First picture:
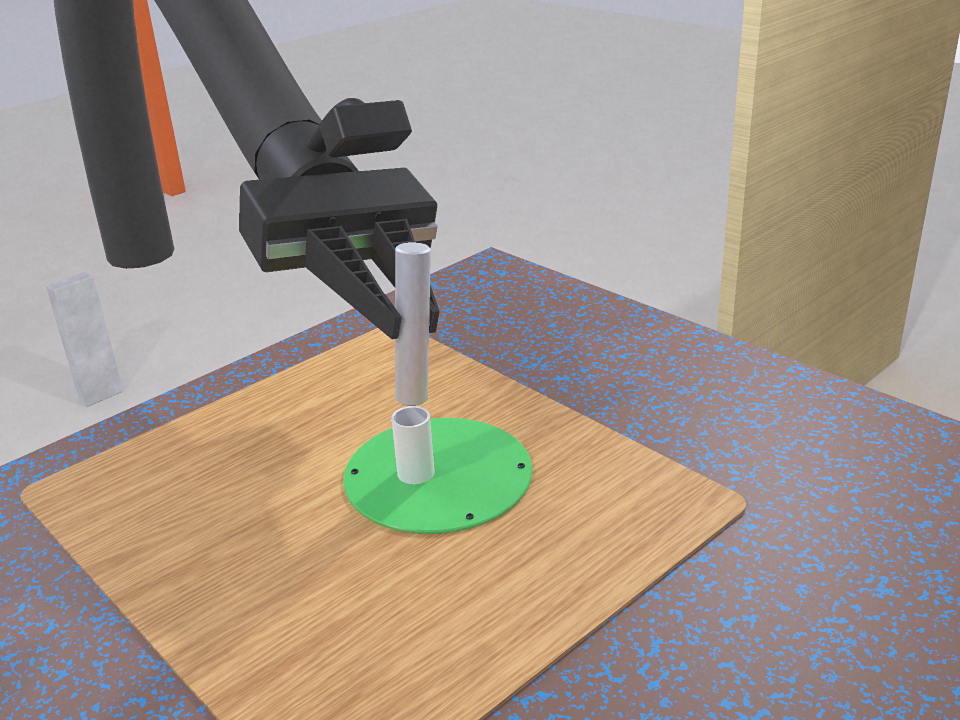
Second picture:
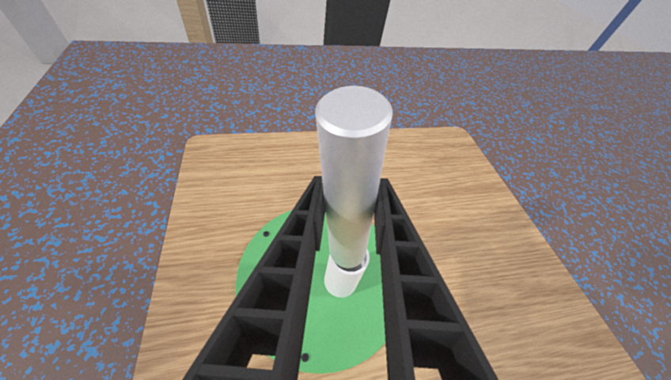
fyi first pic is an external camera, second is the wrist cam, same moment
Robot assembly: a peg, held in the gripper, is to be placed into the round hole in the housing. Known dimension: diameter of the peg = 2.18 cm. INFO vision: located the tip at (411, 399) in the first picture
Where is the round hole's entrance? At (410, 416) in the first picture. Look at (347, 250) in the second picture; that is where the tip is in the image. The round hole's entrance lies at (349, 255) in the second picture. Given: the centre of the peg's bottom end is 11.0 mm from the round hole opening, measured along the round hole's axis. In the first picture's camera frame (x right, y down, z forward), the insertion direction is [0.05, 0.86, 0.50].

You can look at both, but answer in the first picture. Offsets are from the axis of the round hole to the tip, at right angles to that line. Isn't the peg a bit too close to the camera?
No
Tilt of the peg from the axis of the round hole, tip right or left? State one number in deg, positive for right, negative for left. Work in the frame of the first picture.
-5
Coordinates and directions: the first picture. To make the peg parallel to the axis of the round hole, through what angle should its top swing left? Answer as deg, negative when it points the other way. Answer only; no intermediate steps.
5
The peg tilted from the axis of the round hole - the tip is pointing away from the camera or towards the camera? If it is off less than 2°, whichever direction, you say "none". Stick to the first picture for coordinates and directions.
Towards
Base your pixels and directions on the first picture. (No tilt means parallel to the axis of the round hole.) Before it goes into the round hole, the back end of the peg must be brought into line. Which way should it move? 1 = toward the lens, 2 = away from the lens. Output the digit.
1
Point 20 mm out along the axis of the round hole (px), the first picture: (408, 391)
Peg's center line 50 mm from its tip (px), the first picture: (412, 329)
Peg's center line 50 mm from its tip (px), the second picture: (349, 207)
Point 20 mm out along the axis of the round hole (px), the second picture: (355, 240)
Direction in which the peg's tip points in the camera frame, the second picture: [0.03, 0.57, 0.82]
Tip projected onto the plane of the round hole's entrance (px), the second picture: (345, 258)
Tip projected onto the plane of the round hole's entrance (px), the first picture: (412, 413)
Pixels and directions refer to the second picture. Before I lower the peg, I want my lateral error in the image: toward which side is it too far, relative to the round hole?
The left.
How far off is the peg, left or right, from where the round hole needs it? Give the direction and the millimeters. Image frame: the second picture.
2 mm left
